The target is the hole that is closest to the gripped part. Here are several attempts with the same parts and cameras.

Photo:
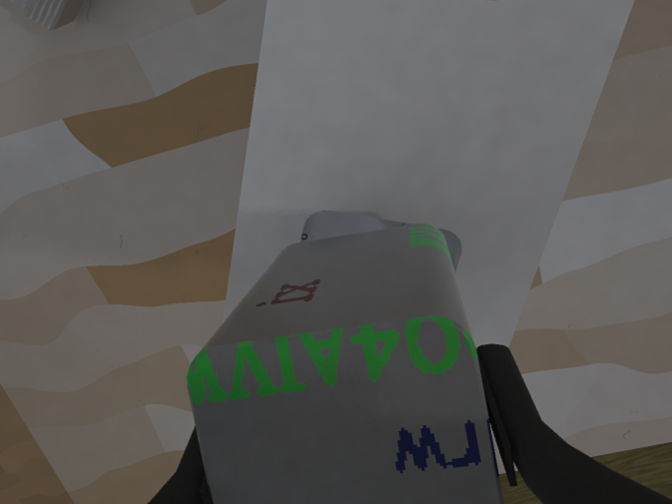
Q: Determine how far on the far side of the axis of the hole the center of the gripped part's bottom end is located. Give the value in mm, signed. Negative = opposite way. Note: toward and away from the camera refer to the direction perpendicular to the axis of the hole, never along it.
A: -4.4
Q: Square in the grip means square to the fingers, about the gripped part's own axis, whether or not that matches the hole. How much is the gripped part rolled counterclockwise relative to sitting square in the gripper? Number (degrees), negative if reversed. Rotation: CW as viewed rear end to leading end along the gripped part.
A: 0
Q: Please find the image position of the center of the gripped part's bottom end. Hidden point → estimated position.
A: [371, 316]
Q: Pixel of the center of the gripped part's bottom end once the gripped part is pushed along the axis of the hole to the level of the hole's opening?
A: [368, 271]
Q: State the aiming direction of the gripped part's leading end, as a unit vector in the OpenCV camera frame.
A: [0.13, -0.08, 0.99]

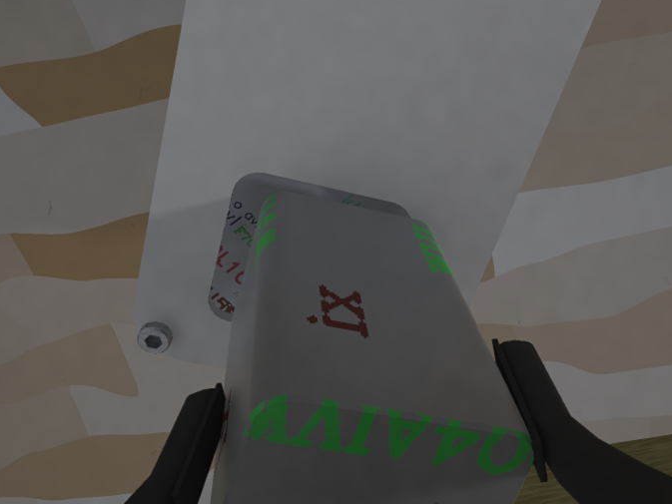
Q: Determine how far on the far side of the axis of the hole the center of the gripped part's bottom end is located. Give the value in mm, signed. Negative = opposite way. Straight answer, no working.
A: 1.9
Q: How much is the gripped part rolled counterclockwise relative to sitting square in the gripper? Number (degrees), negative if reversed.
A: -28
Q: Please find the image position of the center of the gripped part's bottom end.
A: [331, 280]
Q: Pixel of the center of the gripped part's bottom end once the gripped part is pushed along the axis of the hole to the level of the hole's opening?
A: [330, 272]
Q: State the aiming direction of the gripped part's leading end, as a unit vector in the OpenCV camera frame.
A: [-0.08, -0.36, 0.93]

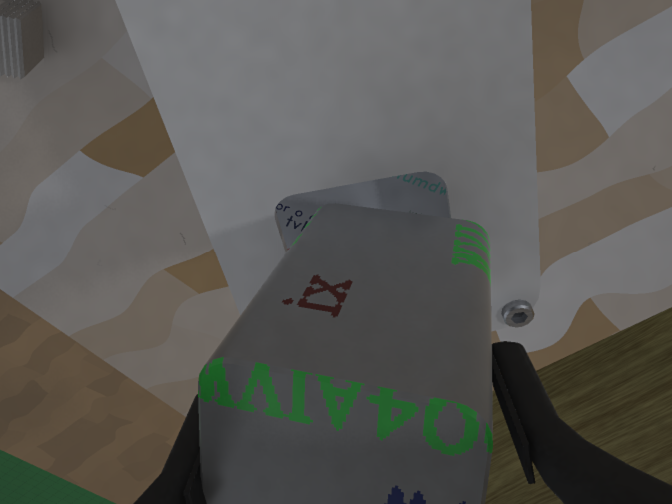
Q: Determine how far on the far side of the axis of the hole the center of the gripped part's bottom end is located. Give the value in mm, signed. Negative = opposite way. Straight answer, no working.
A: 1.5
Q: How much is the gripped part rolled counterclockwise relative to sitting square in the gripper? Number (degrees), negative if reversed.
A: -14
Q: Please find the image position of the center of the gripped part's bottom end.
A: [394, 290]
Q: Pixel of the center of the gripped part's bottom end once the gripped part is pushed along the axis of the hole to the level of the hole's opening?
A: [388, 254]
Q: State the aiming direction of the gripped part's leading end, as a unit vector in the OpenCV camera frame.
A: [0.25, -0.27, 0.93]

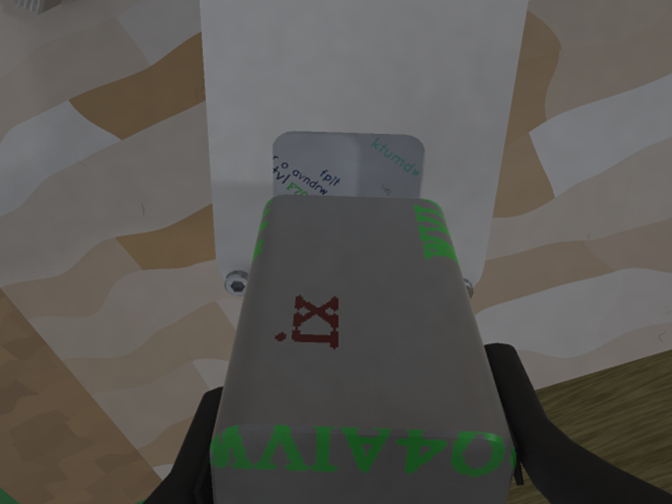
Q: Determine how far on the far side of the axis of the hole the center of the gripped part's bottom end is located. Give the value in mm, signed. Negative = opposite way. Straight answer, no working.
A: -0.3
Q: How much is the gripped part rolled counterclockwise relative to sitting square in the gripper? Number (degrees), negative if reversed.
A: -14
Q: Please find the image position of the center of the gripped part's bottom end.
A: [350, 270]
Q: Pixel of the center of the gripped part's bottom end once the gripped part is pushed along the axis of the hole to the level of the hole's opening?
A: [348, 199]
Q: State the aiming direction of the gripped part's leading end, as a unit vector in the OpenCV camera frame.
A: [0.02, -0.42, 0.91]

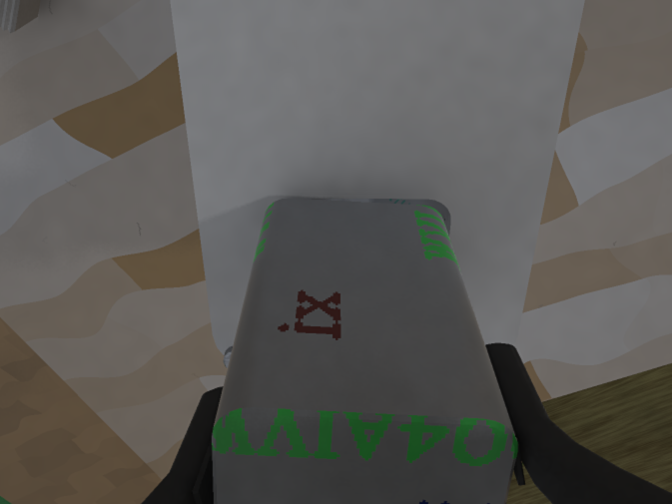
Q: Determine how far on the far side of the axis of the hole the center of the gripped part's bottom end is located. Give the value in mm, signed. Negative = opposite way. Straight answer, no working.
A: -2.5
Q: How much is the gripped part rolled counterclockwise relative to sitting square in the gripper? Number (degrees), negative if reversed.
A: -15
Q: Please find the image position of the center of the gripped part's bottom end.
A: [349, 277]
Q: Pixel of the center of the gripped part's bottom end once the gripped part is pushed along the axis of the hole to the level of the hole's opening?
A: [349, 261]
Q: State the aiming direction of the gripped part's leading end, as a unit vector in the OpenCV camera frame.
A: [0.02, -0.37, 0.93]

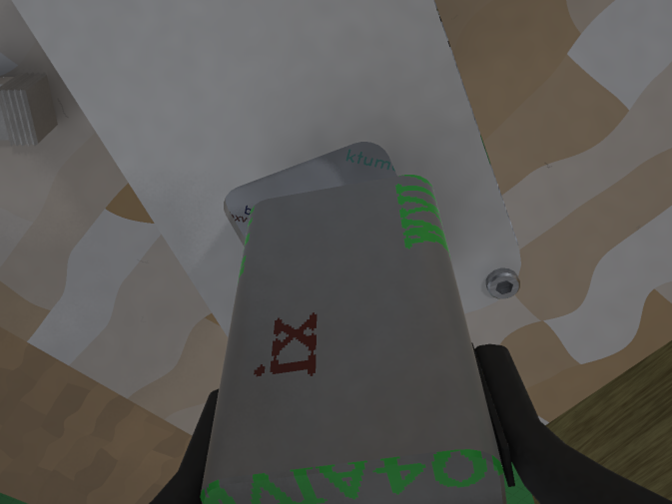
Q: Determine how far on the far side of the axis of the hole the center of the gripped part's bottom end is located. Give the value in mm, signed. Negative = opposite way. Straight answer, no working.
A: -1.1
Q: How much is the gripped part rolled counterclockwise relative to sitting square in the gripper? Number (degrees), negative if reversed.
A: 0
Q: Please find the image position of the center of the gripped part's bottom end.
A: [353, 255]
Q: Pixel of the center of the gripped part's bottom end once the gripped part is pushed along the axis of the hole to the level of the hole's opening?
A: [352, 230]
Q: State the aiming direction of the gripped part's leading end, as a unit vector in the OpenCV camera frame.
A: [0.00, -0.53, 0.85]

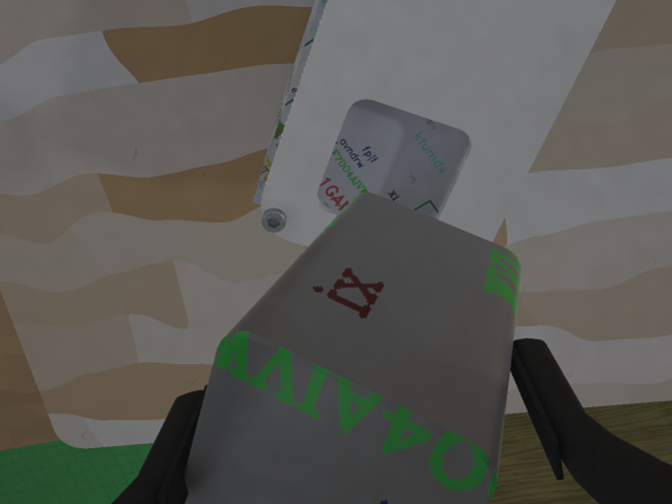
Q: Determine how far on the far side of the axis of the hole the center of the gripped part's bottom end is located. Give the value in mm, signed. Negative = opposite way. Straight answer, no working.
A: 2.0
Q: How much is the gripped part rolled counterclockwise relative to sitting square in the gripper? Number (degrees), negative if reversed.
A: -29
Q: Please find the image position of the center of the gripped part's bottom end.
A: [410, 293]
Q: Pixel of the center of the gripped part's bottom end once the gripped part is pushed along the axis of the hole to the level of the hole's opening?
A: [389, 179]
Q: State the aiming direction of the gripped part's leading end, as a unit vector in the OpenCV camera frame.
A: [0.34, -0.25, 0.91]

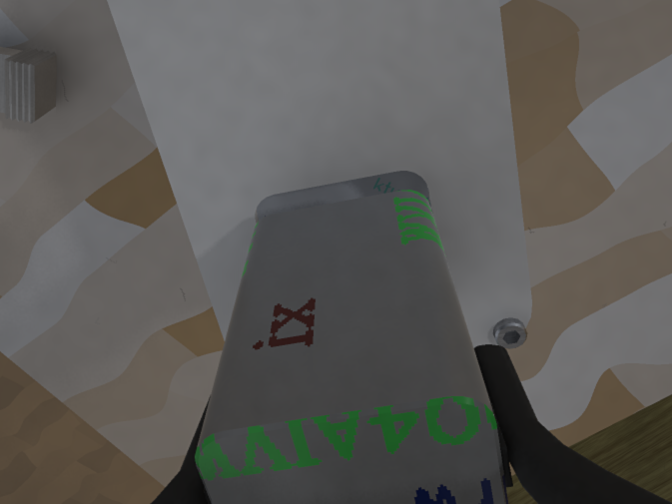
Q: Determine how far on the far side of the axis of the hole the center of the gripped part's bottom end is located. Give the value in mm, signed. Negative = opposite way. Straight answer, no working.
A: 0.0
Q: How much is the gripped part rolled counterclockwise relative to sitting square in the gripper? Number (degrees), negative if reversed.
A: 0
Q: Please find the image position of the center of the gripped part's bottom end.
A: [354, 276]
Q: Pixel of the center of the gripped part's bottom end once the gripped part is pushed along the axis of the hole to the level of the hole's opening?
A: [353, 258]
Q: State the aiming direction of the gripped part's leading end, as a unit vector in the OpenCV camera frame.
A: [0.02, -0.37, 0.93]
